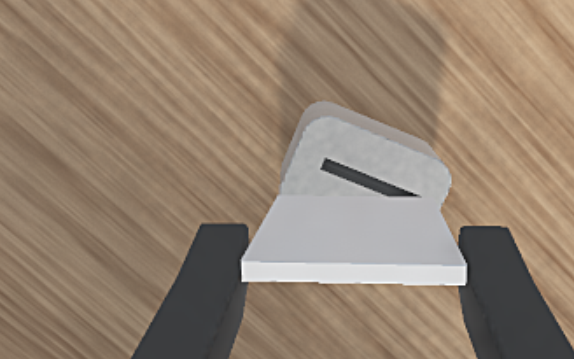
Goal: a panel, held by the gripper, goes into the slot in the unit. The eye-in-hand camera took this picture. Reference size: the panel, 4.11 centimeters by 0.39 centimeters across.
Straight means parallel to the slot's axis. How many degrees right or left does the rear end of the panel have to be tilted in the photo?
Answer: 4.7° right.
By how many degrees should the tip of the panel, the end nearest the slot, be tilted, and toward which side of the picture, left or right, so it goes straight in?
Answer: 4.7° to the left
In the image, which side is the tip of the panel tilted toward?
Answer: Right
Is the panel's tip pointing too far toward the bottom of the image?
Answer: Yes
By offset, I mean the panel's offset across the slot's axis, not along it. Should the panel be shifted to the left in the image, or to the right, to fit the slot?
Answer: It should be shifted to the right.
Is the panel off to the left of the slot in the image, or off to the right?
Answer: It's off to the left.
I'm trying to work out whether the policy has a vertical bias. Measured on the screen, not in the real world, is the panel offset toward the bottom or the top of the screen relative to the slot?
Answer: Top
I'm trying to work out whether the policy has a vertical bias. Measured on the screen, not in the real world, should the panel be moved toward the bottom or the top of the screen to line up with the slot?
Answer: Bottom
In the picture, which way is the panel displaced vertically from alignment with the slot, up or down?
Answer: Up
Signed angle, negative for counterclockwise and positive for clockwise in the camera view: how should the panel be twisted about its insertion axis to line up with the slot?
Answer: 22.4°
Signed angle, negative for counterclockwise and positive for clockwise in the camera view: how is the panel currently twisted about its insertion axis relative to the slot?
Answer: -22.4°
